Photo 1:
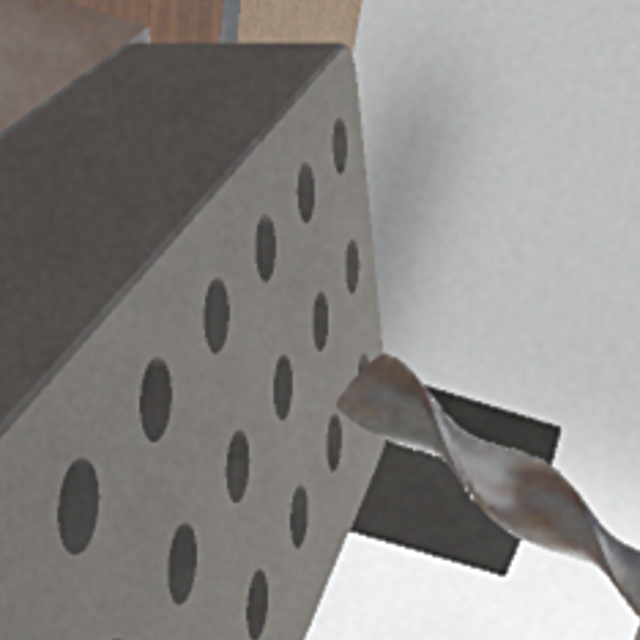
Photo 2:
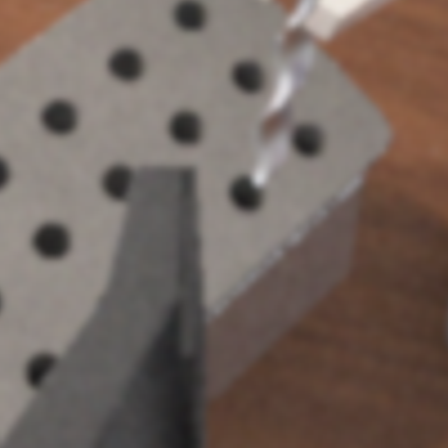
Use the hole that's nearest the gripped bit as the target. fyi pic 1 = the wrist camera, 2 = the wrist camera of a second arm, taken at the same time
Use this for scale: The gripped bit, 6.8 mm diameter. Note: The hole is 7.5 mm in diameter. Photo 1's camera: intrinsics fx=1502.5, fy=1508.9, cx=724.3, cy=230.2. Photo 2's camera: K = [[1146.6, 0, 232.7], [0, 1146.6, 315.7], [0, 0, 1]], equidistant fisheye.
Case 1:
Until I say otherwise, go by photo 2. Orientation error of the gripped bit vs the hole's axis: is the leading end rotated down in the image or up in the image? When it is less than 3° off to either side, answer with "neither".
Down
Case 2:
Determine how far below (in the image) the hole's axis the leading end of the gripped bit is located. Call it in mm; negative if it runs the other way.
2.2
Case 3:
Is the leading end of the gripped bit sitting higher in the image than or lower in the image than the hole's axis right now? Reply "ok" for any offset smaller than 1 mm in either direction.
Lower
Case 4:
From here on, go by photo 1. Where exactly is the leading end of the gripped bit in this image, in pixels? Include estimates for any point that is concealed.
[361, 379]
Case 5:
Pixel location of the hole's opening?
[156, 399]
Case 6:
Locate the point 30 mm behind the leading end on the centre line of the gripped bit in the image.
[630, 569]
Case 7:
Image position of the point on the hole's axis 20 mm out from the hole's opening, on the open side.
[380, 399]
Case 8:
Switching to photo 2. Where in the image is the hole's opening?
[247, 193]
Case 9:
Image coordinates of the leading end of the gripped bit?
[262, 175]
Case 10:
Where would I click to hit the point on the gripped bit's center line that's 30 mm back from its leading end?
[300, 28]
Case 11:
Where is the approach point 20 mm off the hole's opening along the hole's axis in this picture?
[273, 159]
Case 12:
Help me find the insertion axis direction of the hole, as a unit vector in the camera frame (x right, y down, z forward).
[-0.22, 0.20, 0.96]
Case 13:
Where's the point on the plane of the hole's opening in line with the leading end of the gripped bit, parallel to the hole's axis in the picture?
[239, 204]
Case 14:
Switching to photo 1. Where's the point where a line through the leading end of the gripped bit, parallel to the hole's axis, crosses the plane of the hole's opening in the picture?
[165, 379]
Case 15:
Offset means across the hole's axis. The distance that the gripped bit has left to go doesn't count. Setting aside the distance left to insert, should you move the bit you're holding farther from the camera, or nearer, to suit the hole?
Nearer
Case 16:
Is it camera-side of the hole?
No.
